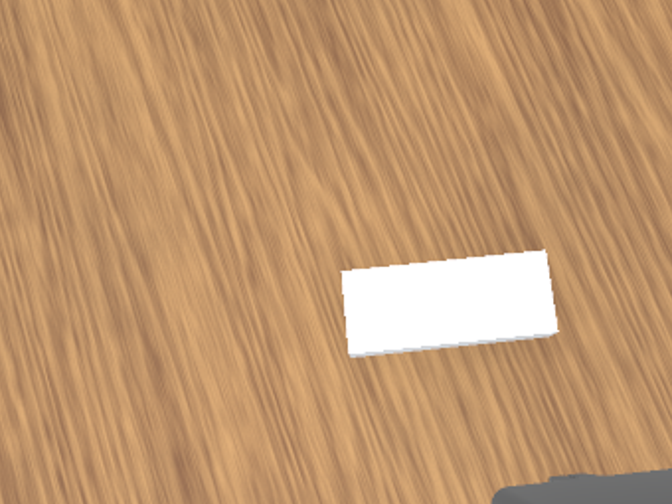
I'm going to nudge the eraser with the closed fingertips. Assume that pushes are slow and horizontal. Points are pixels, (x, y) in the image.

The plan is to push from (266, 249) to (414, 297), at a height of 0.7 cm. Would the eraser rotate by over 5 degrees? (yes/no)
no
